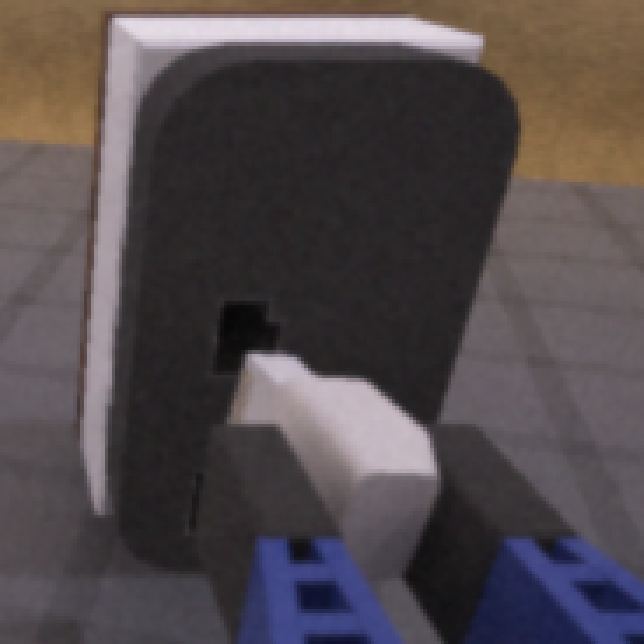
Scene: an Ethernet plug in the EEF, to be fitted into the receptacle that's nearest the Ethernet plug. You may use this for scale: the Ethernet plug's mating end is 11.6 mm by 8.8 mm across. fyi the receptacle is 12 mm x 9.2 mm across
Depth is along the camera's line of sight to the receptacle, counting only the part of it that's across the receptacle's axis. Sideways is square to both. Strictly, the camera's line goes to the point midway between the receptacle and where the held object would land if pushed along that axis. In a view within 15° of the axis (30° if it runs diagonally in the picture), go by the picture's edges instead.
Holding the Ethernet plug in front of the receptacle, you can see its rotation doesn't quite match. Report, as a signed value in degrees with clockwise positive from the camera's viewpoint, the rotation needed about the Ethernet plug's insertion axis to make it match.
-7 degrees
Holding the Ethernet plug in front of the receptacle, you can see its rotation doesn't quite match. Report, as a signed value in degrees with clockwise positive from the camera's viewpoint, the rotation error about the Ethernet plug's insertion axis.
+7 degrees
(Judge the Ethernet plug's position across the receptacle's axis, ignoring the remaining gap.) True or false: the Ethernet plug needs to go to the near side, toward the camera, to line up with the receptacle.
True
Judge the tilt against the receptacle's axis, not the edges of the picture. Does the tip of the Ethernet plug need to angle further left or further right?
Further right
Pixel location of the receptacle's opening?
(240, 338)
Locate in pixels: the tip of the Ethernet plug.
(258, 393)
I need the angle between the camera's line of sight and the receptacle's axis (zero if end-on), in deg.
28 deg
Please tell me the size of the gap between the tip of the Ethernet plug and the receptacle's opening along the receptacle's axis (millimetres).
12 mm
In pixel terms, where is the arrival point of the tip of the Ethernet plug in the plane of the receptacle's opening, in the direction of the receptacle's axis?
(237, 356)
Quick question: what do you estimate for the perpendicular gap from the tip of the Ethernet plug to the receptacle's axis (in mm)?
3 mm
